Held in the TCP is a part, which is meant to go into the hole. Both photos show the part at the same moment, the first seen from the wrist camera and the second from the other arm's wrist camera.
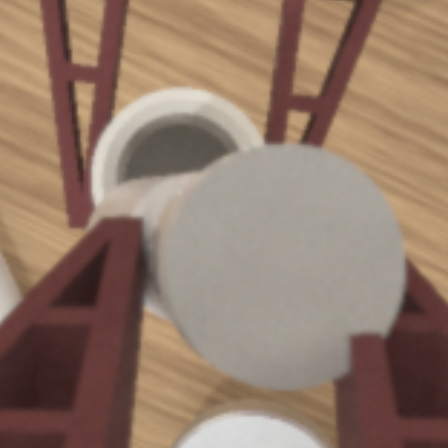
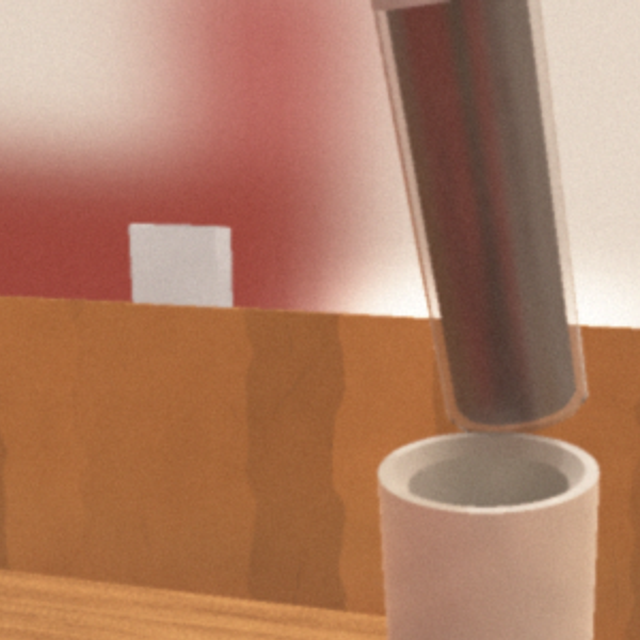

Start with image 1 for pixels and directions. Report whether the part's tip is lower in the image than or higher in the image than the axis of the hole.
lower
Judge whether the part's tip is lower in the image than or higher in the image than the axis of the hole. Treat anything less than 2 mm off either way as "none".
lower
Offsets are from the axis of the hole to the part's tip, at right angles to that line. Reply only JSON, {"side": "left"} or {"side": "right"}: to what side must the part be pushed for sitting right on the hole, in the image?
{"side": "right"}
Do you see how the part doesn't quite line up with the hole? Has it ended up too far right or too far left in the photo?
It's ended up too far left.
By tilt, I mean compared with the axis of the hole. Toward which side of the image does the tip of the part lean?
Left
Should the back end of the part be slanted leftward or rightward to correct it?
It should be slanted leftward.
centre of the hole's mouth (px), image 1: [181, 178]
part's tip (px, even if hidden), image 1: [147, 239]
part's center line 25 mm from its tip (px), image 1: [174, 245]
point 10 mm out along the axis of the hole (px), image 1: [181, 178]
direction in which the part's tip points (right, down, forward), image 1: [-0.16, -0.01, 0.99]
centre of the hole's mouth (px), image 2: [488, 469]
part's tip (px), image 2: [518, 410]
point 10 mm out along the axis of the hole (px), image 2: [487, 382]
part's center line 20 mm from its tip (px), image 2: [491, 237]
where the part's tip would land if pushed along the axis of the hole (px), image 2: [517, 441]
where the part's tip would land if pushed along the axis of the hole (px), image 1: [147, 239]
